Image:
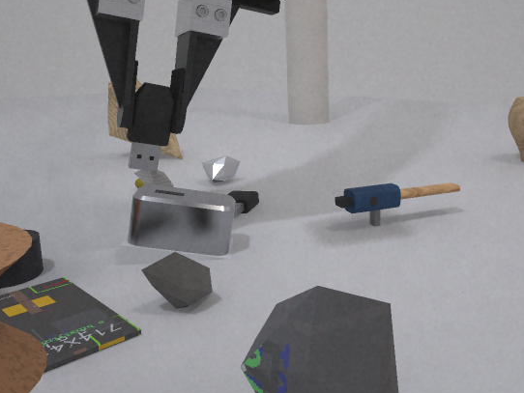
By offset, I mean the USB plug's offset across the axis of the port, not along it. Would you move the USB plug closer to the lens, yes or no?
Yes
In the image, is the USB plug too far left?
Yes
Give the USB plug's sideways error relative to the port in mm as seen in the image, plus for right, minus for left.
-13 mm
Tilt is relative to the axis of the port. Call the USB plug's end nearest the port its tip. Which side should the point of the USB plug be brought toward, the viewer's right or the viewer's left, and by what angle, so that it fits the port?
The viewer's right, 3.3°
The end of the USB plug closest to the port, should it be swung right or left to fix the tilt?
It should be swung right.
